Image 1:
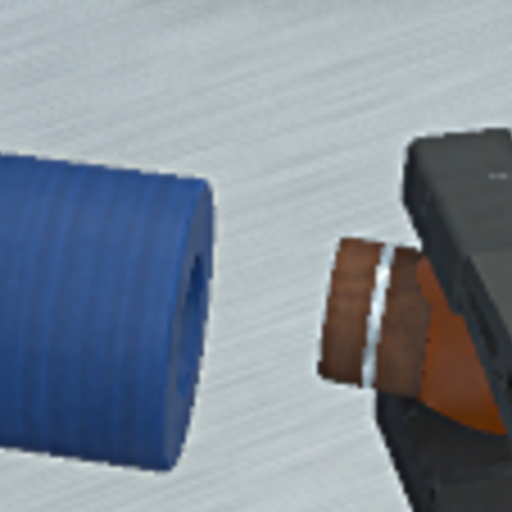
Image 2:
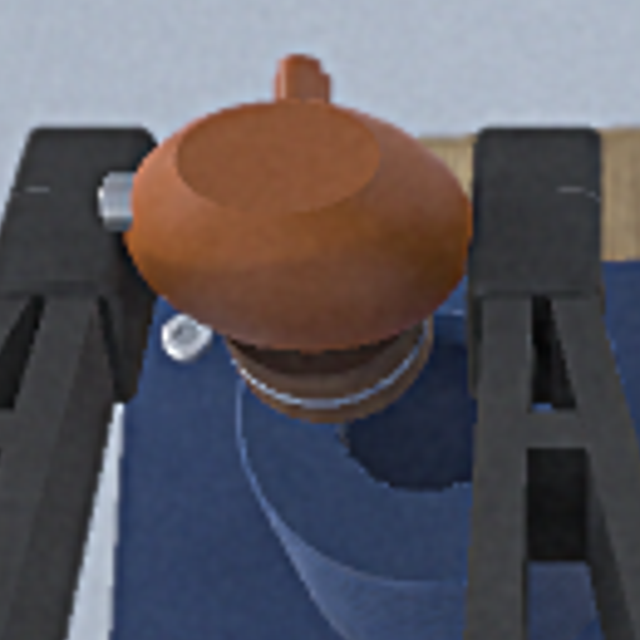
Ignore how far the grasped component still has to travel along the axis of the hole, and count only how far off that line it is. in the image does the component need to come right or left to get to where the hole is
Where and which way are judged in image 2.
right
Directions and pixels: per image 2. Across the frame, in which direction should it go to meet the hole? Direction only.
right
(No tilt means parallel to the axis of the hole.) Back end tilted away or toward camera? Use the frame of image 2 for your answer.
toward
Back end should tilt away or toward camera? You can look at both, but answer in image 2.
away
